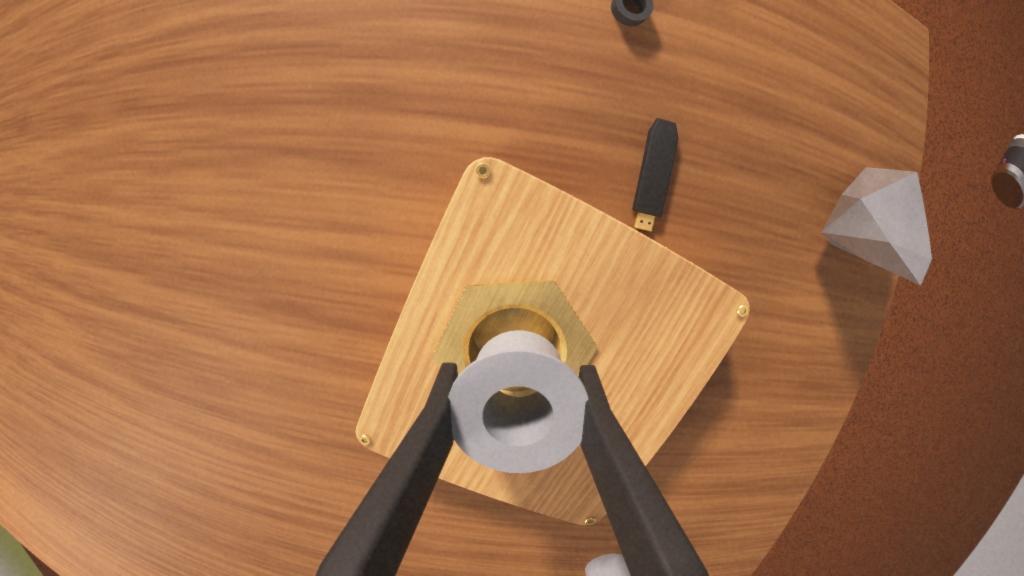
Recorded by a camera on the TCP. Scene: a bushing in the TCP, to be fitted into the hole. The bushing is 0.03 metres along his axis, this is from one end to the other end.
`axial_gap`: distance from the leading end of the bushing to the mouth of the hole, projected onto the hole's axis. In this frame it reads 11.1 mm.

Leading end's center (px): (518, 371)
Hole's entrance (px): (514, 353)
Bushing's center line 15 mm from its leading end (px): (518, 392)
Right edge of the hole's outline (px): (561, 351)
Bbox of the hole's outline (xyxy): [467, 309, 561, 393]
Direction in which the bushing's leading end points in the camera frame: [0.03, -0.28, 0.96]
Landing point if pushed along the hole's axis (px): (518, 357)
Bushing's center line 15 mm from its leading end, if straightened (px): (520, 393)
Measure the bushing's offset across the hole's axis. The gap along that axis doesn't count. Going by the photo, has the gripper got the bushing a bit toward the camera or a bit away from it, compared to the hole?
A bit away from the camera, 1.5 mm.
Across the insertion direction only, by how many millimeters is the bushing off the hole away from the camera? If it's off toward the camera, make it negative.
+1.5 mm
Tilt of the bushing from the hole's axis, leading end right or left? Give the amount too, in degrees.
2° right
